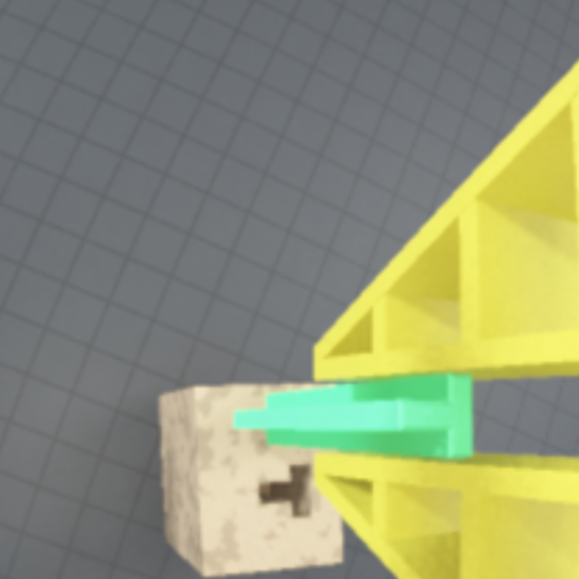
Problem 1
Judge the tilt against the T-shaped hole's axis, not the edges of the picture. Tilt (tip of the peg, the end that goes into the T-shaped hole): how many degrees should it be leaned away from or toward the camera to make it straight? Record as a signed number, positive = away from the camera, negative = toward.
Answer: 2°
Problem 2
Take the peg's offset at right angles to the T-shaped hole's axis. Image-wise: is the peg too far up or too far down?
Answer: Too far up
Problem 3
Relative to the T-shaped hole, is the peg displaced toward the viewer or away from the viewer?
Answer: Toward the viewer
